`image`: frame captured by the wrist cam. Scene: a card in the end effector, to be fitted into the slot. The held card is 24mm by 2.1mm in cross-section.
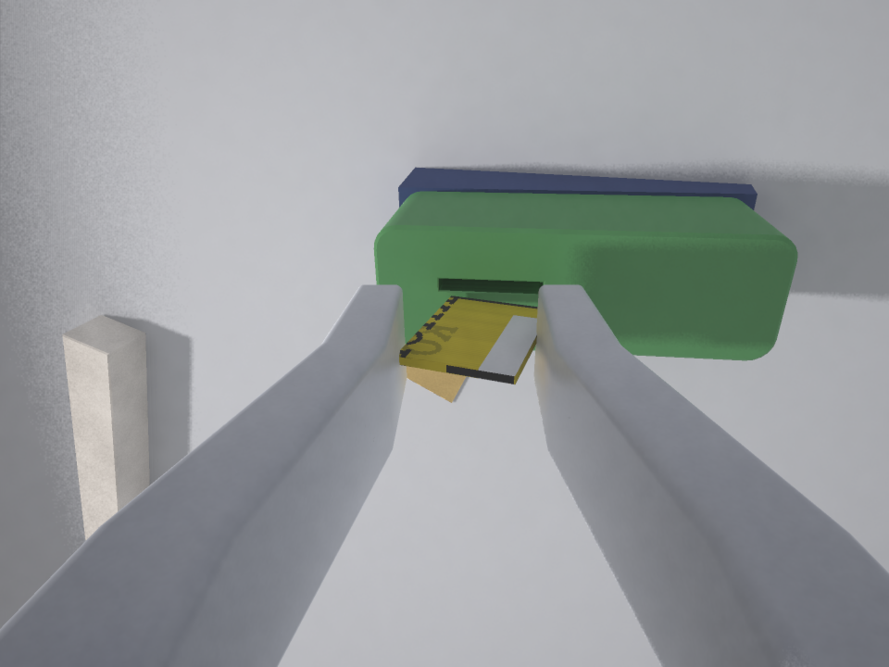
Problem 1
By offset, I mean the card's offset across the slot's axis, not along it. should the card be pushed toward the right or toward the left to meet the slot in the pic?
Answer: toward the left

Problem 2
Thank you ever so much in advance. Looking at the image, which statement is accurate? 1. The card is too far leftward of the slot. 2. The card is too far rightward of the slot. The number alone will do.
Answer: 2

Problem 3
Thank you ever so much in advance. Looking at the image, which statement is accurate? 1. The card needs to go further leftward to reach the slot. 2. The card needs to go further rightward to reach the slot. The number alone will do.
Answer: 1

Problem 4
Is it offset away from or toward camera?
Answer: Away

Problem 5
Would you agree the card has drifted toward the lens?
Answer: No

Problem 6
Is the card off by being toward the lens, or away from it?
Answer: Away from the lens, 2.7 mm.

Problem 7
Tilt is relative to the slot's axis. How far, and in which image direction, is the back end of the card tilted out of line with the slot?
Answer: 13° to the left

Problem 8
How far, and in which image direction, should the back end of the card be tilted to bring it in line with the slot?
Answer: 13° to the right
